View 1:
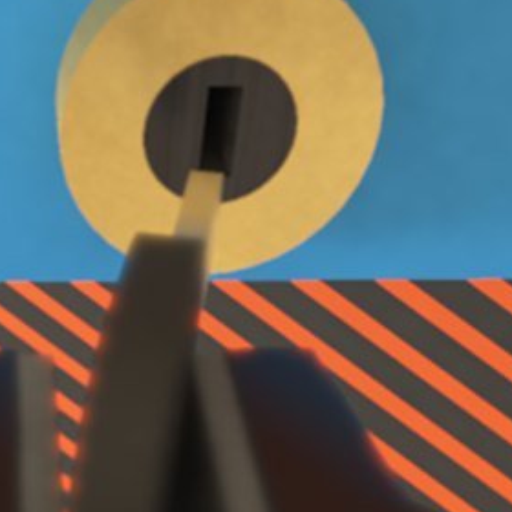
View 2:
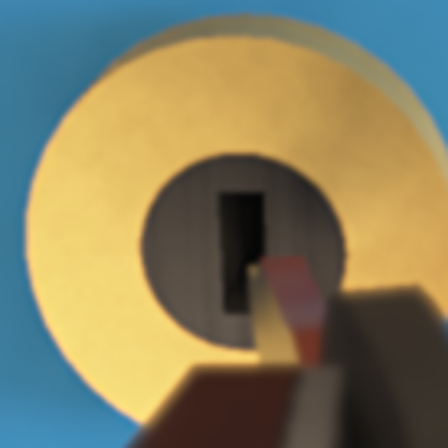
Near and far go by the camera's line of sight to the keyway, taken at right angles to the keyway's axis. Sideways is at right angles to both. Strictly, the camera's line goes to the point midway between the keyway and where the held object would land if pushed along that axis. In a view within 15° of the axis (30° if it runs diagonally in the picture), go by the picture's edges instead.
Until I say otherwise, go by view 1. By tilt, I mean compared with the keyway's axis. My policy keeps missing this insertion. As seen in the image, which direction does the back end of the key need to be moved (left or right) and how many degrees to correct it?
Right, 11 degrees

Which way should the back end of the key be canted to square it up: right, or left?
It should be canted right.

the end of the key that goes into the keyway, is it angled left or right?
right

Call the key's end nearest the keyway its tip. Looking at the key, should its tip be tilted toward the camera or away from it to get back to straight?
toward

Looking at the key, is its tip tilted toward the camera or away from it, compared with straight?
away

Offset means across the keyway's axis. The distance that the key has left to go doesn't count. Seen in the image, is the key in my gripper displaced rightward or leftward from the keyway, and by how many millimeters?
Leftward, 3.2 mm
